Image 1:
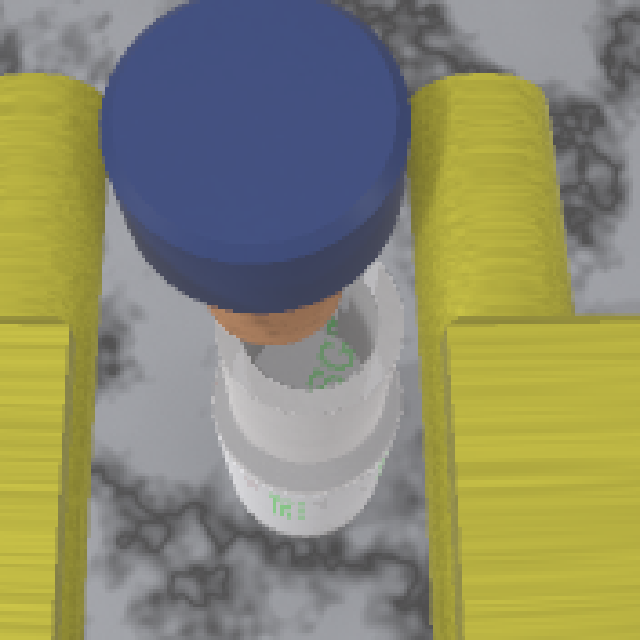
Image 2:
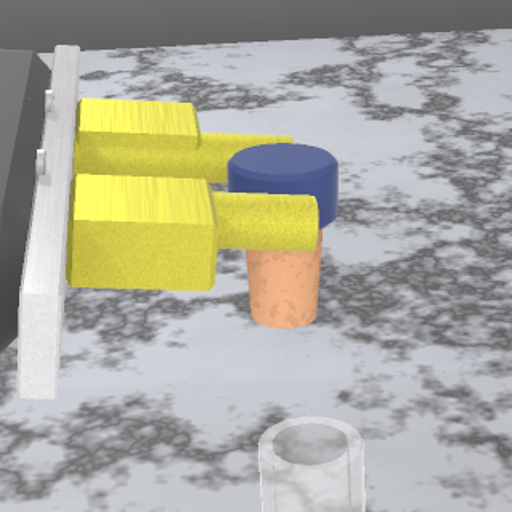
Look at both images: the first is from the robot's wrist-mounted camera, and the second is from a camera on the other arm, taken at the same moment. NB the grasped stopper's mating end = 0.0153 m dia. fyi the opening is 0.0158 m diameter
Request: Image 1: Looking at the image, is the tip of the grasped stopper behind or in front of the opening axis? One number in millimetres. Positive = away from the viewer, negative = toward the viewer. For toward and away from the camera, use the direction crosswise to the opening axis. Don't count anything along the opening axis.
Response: -3.7
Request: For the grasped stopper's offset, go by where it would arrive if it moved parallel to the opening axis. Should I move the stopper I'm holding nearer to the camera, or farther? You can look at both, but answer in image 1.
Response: I should move it farther.
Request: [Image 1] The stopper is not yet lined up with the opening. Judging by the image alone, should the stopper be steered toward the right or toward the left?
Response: Toward the right
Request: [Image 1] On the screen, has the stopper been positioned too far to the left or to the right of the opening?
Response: It has been positioned too far to the left.
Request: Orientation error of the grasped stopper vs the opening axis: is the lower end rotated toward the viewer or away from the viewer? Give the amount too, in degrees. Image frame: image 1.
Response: Toward, 2.5°
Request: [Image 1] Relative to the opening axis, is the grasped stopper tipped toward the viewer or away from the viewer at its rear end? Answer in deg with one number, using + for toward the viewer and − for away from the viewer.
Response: -2.5
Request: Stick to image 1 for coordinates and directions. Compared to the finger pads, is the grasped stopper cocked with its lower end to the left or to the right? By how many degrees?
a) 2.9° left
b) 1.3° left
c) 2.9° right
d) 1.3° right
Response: c
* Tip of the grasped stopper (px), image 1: [272, 278]
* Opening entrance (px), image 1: [309, 321]
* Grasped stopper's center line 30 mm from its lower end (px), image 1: [255, 129]
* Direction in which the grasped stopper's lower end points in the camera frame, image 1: [0.05, 0.42, 0.91]
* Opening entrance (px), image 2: [310, 443]
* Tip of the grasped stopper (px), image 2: [283, 314]
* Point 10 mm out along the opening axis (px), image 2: [308, 400]
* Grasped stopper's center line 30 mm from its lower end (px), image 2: [282, 172]
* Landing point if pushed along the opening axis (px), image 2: [290, 436]
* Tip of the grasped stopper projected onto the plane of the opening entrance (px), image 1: [277, 353]
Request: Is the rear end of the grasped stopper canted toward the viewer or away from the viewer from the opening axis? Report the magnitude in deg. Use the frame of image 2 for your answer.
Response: Away, 1.4°
